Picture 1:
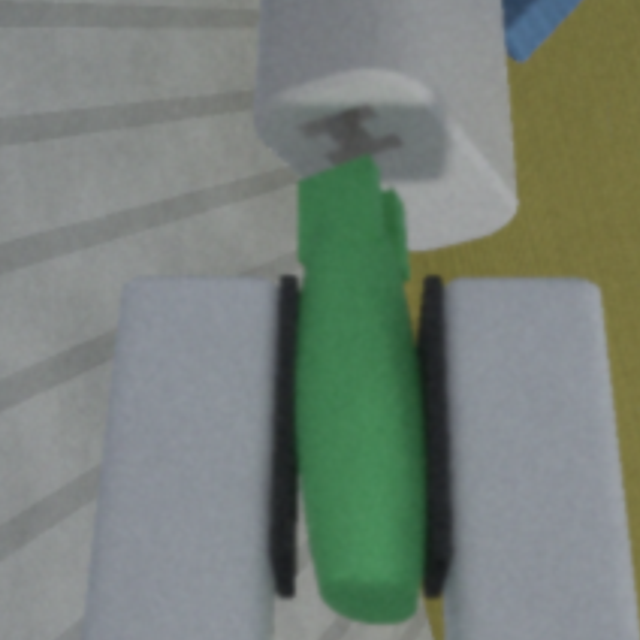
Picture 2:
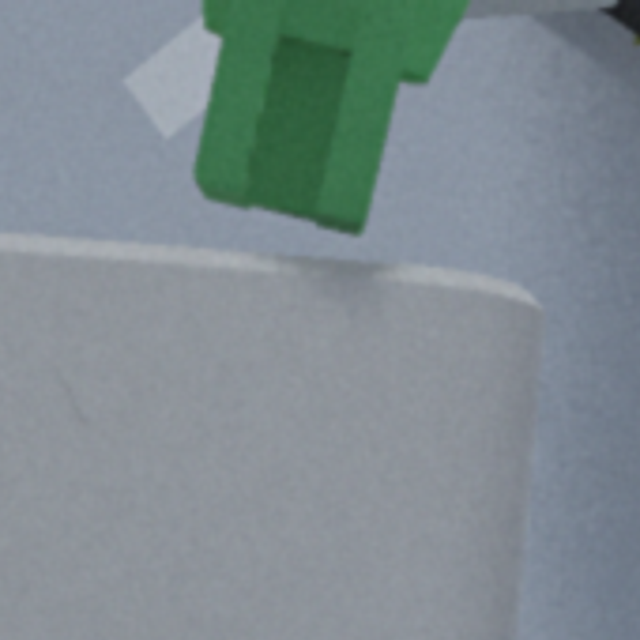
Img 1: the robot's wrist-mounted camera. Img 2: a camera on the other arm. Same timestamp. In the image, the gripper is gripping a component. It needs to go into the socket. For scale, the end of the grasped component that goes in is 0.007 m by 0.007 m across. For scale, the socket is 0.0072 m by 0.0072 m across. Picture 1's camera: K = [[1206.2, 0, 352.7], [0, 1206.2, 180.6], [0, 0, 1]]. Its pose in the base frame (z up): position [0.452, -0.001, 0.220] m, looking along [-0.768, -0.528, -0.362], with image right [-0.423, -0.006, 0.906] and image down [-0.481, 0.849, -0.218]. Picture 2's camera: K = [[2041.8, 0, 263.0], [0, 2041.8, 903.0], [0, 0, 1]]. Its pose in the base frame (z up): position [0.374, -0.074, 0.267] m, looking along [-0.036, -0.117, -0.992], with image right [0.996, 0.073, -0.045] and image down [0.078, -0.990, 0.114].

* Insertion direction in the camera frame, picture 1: [0.00, -0.85, 0.53]
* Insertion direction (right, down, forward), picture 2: [-0.07, 0.99, 0.12]
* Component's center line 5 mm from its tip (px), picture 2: (309, 82)
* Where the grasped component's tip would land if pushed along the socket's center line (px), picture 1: (351, 157)
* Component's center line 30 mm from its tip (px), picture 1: (364, 500)
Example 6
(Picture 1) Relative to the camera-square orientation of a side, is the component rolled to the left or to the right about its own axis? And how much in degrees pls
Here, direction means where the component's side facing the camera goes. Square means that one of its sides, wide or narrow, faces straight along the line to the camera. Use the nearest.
Left, 25 degrees
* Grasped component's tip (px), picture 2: (280, 211)
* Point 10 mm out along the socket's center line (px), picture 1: (349, 236)
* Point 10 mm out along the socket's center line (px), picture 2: (370, 37)
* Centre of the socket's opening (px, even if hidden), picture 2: (351, 297)
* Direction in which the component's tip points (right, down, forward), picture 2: [-0.23, 0.94, 0.24]
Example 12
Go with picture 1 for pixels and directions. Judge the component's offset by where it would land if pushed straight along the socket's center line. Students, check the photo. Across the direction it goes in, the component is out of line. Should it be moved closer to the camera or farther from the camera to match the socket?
Closer
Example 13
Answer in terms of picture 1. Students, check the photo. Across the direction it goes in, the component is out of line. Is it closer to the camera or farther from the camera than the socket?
Farther
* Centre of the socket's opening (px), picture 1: (350, 135)
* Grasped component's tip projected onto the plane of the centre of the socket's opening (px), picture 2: (274, 298)
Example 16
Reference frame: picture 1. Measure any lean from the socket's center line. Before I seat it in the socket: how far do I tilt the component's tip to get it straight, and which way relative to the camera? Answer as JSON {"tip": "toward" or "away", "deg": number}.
{"tip": "toward", "deg": 11}
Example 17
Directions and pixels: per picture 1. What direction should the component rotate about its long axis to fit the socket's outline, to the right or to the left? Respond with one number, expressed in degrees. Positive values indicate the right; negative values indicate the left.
-1
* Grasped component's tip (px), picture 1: (351, 190)
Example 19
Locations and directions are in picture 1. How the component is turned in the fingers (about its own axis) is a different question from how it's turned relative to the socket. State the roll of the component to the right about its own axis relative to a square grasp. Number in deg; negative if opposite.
-27
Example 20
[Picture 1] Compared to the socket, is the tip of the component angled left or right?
Left.
